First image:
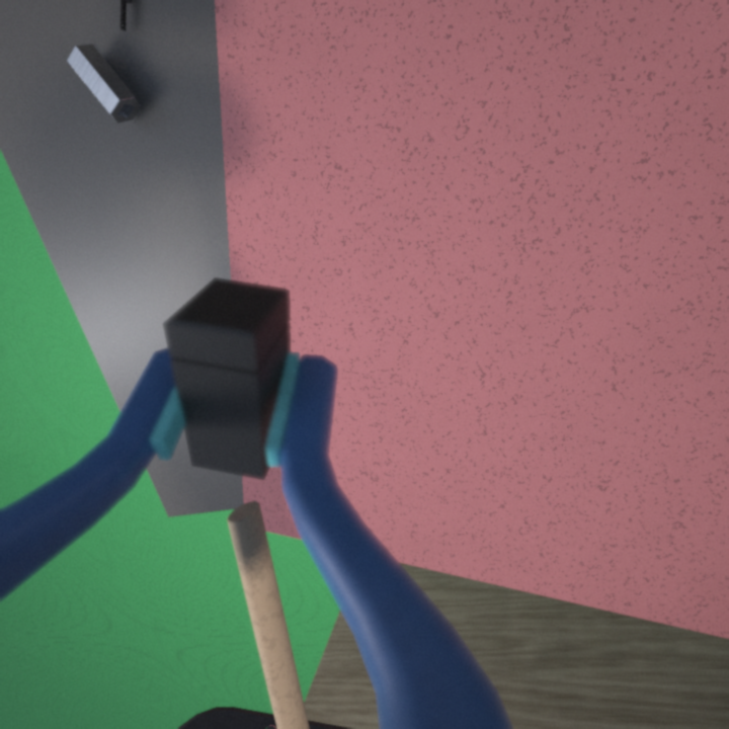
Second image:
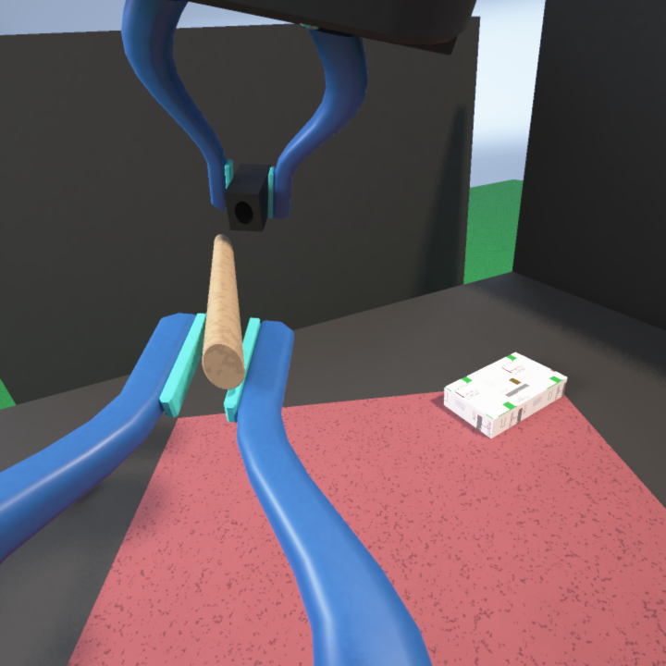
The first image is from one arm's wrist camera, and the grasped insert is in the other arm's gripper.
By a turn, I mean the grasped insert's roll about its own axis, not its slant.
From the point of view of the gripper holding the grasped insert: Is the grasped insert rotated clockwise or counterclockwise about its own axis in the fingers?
Counterclockwise

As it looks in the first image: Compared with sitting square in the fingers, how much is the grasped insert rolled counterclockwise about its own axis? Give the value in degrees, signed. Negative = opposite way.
-20
